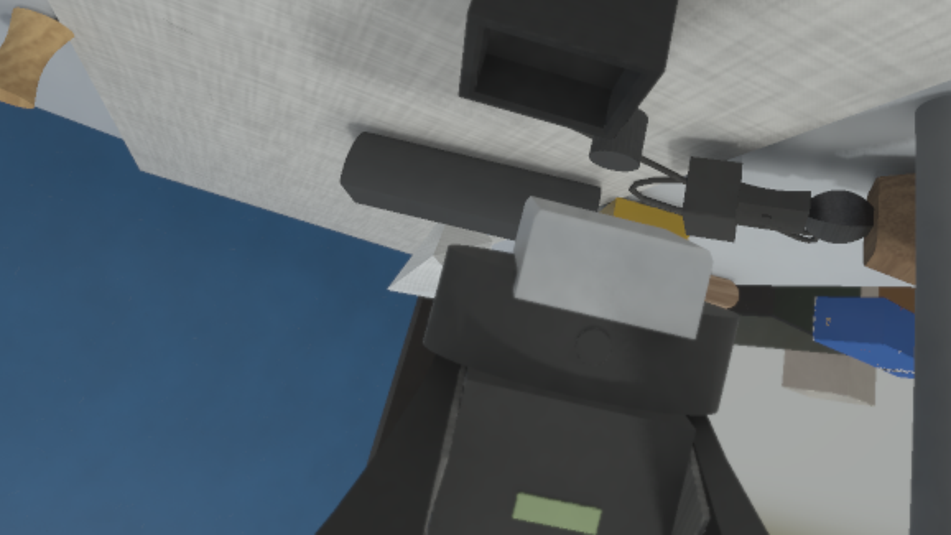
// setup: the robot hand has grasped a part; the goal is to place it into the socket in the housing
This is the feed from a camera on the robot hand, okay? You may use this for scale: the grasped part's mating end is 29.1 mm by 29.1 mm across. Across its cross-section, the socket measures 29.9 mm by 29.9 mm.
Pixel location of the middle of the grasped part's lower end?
x=610, y=220
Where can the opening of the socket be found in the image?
x=549, y=86
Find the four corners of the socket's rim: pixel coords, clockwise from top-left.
x=483, y=29, x=641, y=76, x=602, y=132, x=473, y=95
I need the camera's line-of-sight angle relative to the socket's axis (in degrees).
64°
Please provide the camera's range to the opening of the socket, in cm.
13.5 cm
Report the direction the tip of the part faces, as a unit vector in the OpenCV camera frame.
[0.24, -0.97, 0.06]
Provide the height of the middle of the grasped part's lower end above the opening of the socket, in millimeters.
26 mm
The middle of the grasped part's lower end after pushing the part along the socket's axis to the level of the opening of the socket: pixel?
x=636, y=93
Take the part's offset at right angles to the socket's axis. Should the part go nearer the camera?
No
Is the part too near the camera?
Yes
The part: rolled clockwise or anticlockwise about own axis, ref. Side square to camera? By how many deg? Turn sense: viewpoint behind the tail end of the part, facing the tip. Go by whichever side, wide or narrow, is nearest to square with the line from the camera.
Clockwise, 11°
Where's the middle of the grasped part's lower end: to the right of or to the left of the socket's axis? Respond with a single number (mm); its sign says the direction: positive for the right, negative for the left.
17
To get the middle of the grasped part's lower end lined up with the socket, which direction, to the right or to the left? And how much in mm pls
Left, 17 mm
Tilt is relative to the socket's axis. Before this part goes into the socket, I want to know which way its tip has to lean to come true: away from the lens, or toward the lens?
Away from the lens
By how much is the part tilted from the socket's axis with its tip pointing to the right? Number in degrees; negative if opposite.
1
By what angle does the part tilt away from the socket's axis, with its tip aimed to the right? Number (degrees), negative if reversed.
1
